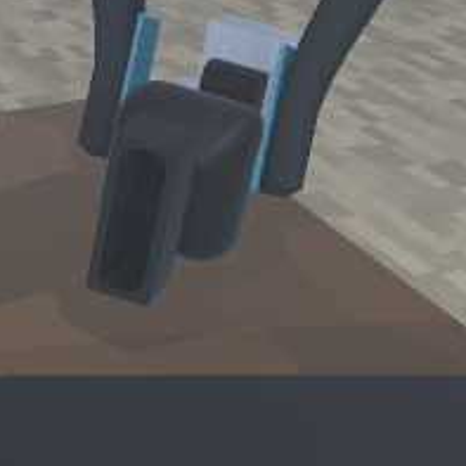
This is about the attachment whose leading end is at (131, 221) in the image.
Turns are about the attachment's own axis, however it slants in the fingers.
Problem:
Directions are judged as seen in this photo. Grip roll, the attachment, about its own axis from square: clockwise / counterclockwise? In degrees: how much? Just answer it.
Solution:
clockwise, 4°

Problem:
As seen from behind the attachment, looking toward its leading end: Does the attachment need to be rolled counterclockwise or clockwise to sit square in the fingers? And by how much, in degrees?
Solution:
clockwise, 4°

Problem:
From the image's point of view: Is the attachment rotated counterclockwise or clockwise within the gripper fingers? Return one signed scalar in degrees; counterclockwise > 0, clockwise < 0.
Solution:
-4
